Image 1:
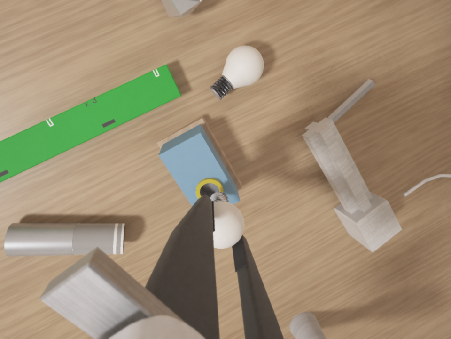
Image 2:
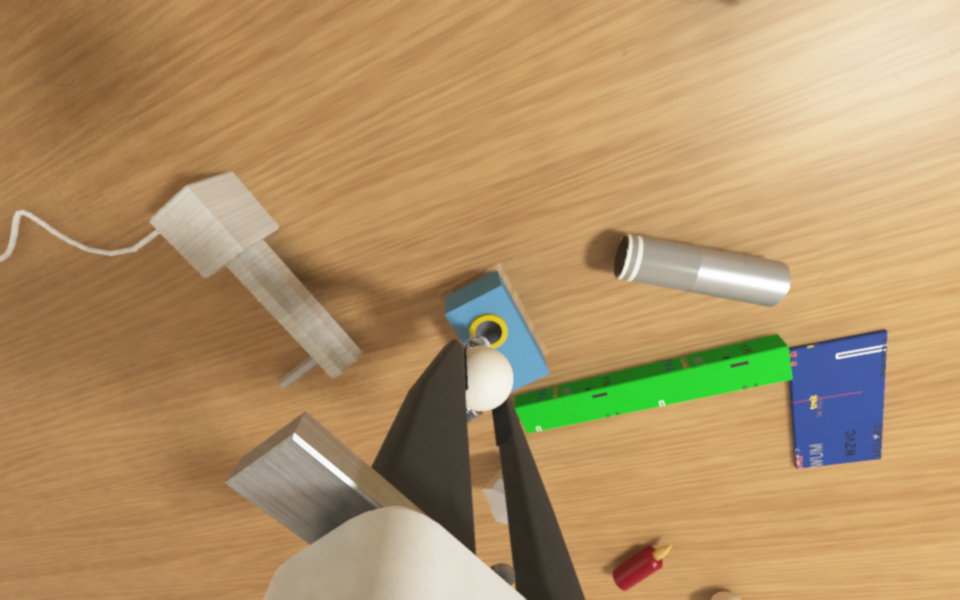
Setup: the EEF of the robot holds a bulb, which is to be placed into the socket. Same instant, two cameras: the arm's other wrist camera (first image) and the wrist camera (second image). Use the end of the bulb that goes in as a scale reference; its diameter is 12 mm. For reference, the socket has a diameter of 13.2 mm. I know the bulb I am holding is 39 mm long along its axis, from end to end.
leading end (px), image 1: (219, 199)
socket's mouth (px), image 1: (209, 191)
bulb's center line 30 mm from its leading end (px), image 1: (221, 228)
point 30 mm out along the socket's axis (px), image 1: (210, 215)
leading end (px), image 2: (477, 347)
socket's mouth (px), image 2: (488, 332)
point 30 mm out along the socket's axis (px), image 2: (493, 365)
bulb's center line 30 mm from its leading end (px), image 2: (481, 382)
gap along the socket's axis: 12.4 mm
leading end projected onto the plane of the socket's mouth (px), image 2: (476, 334)
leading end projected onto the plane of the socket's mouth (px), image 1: (218, 190)

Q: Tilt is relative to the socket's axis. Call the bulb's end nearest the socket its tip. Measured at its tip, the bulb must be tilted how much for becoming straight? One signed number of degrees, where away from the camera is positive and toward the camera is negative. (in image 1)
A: +2°

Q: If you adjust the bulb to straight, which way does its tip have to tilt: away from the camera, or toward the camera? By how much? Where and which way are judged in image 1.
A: Away from the camera, 2 degrees

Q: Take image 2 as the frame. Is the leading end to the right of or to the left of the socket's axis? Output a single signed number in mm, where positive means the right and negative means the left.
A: -5.8
